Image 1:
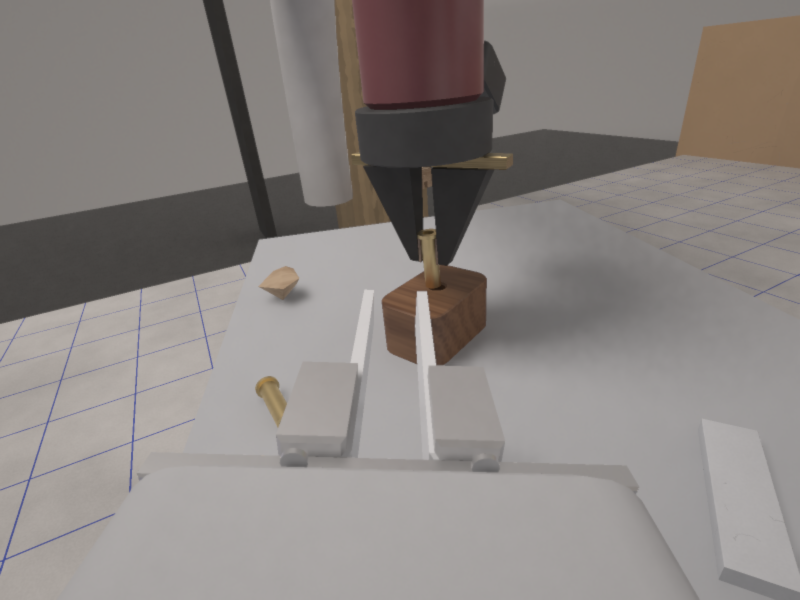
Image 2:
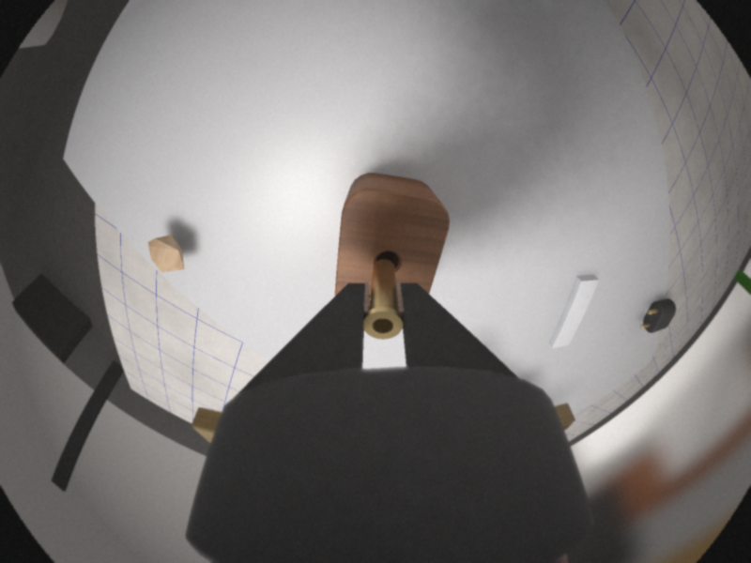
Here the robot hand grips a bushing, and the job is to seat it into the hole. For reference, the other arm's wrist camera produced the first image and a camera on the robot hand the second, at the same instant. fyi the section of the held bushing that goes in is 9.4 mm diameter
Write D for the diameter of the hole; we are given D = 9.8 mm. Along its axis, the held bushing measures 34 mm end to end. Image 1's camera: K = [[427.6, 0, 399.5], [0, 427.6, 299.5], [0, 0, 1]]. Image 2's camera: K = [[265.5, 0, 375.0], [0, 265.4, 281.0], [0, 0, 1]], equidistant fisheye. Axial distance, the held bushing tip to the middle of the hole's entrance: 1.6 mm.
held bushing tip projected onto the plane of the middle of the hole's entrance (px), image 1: [433, 287]

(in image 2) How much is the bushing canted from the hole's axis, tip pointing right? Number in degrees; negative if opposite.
2

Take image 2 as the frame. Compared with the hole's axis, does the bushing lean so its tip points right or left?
right
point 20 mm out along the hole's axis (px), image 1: [435, 255]
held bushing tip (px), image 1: [433, 284]
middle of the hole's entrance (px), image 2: [387, 262]
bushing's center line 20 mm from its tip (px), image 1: [430, 254]
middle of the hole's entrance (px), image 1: [437, 286]

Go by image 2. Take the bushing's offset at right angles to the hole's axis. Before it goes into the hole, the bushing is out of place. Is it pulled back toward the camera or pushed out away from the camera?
Pushed out

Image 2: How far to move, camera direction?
2.0 mm toward the camera.

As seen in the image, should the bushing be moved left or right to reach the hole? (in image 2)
Right

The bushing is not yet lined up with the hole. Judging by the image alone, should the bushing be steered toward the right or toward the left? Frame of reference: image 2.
Toward the right
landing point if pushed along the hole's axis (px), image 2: [383, 267]
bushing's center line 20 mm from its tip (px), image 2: [383, 299]
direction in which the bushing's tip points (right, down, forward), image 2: [0.03, -0.58, 0.82]
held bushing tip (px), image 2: [383, 269]

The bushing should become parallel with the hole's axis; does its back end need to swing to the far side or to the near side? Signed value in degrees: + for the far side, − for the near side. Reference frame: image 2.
-1

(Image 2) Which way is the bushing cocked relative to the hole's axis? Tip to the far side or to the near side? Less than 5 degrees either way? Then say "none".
none
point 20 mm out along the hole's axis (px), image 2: [389, 290]
